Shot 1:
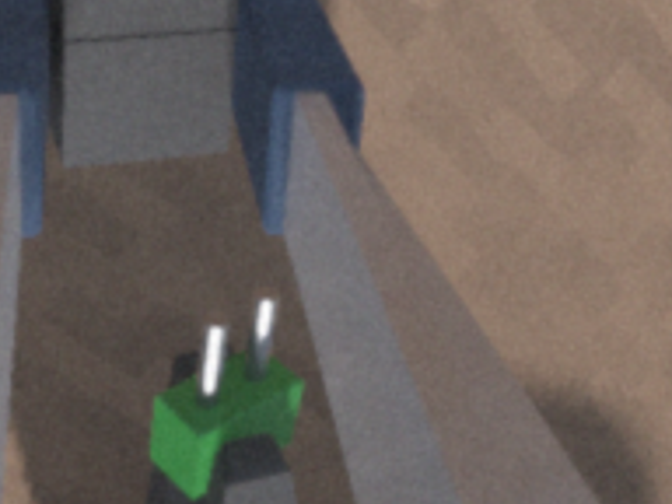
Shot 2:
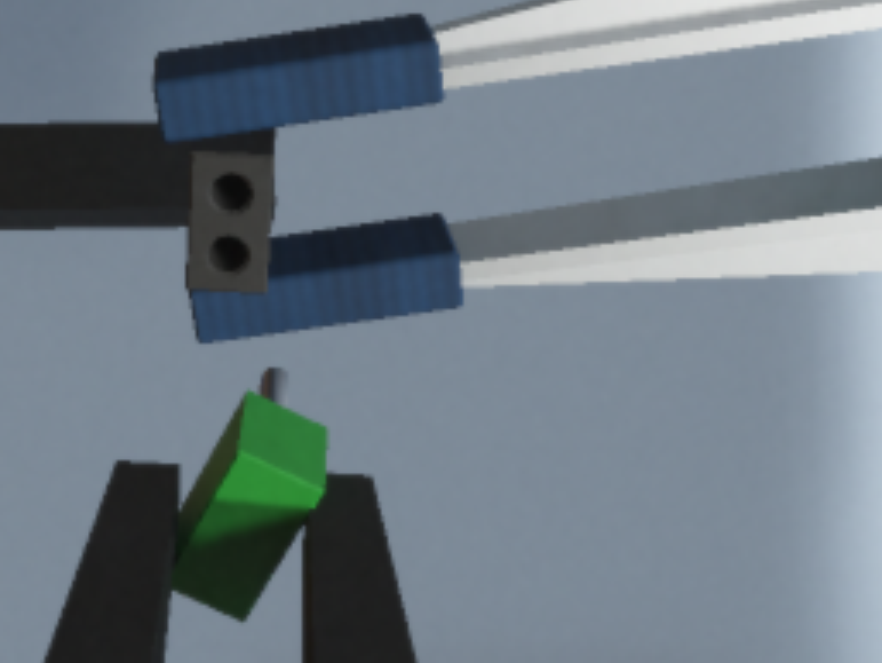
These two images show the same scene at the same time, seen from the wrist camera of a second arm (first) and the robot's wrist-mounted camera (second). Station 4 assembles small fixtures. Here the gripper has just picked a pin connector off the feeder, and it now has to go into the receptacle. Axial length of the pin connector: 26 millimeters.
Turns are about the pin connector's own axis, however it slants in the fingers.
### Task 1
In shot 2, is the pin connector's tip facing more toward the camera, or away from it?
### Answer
Away
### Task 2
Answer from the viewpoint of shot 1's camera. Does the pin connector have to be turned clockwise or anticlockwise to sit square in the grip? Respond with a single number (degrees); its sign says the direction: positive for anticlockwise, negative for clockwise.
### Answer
-23.4
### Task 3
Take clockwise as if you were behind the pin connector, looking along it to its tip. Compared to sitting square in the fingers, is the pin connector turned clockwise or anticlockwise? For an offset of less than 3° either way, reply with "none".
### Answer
Clockwise
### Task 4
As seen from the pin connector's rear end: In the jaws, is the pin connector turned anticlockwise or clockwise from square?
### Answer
Clockwise
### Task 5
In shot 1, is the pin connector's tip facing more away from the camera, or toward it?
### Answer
Toward
